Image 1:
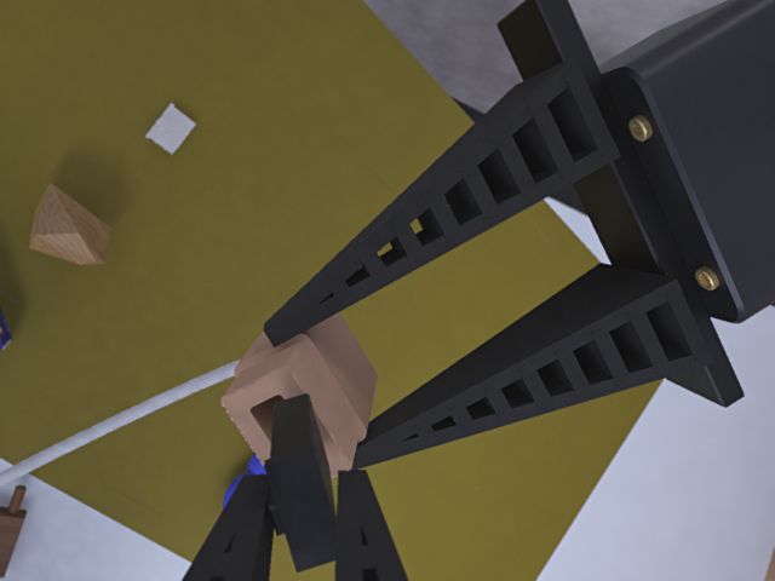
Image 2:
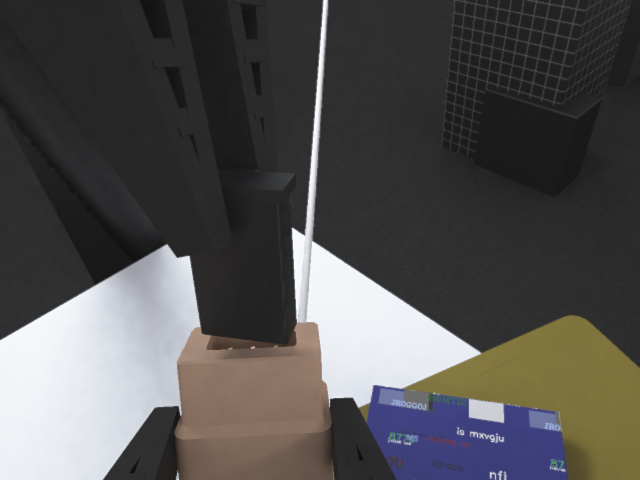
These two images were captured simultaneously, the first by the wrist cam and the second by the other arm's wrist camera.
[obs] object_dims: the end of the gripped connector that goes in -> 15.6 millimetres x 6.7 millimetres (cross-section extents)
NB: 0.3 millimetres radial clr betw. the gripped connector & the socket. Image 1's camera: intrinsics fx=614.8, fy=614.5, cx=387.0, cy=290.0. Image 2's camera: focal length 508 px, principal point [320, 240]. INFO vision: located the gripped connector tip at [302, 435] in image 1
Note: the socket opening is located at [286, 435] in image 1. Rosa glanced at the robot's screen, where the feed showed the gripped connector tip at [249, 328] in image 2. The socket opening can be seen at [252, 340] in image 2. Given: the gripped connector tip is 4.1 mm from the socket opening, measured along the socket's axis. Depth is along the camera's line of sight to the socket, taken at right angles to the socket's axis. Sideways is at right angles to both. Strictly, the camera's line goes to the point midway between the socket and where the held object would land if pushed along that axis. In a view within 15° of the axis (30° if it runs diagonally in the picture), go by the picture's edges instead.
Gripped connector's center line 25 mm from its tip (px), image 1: [305, 503]
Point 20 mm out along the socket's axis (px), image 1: [258, 497]
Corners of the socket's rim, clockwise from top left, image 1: [248, 409], [280, 393], [323, 460], [292, 475]
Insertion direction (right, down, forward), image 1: [0.07, -0.28, 0.96]
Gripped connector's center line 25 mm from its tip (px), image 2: [236, 195]
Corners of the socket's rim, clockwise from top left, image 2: [211, 334], [296, 330], [296, 346], [205, 350]
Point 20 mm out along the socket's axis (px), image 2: [246, 234]
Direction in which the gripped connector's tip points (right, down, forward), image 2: [0.02, 0.89, 0.45]
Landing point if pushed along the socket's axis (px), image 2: [251, 350]
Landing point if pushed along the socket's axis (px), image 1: [306, 424]

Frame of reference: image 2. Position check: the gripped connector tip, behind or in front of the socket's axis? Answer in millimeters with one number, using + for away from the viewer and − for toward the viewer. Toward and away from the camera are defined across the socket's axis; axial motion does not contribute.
-4.6

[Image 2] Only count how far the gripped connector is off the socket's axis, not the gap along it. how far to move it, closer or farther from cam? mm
farther, 4.6 mm

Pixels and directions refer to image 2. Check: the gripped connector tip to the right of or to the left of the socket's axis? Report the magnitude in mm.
Left, 0.4 mm

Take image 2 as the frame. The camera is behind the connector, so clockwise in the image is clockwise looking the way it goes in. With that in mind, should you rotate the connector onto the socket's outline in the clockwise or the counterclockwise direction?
Rotate it in the counterclockwise direction.

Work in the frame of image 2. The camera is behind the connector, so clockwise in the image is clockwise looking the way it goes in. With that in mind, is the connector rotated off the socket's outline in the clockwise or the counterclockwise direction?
It's rotated off in the clockwise direction.

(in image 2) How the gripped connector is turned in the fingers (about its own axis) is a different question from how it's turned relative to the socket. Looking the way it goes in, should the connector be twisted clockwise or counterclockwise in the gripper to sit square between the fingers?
It should be twisted clockwise in the gripper.

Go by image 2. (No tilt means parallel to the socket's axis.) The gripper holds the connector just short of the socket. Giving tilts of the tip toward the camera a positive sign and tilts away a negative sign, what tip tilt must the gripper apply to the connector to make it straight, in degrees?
+14°
